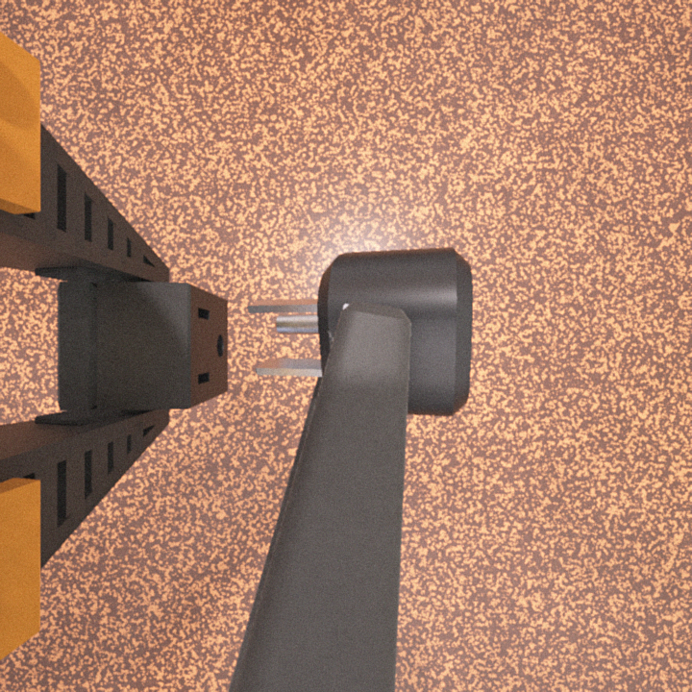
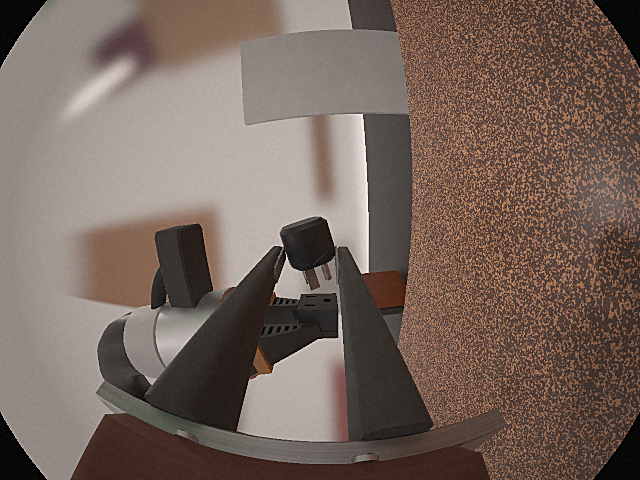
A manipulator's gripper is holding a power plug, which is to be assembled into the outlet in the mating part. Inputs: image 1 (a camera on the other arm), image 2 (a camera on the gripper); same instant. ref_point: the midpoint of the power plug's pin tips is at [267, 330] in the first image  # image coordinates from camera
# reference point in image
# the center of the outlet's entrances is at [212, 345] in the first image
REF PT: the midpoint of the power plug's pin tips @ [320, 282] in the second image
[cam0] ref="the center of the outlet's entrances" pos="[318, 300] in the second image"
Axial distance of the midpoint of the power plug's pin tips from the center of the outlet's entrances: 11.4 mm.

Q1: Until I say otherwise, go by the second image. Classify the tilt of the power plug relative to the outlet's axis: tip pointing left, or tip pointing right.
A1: right

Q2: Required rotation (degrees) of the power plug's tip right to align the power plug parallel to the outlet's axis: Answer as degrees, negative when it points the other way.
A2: -15

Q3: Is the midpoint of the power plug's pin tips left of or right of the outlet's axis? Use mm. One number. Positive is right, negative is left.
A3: 2

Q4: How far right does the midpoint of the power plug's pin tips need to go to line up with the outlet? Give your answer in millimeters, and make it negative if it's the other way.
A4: -2

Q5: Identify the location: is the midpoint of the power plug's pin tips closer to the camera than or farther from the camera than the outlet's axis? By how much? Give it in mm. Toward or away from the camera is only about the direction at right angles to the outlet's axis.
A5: farther, 3 mm

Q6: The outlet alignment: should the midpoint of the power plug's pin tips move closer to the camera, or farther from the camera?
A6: closer

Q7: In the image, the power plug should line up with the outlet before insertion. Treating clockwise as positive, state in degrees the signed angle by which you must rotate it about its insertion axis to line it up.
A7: +17°
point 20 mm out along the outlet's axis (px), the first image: [307, 345]
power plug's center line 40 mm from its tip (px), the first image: [459, 330]
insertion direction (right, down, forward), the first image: [-1.00, 0.00, -0.04]
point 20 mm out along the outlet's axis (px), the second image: [317, 272]
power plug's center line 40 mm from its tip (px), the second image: [301, 224]
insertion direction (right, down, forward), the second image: [0.03, 0.98, 0.20]
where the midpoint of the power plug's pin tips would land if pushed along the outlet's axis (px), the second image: [320, 298]
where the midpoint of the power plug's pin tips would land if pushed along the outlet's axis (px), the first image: [214, 330]
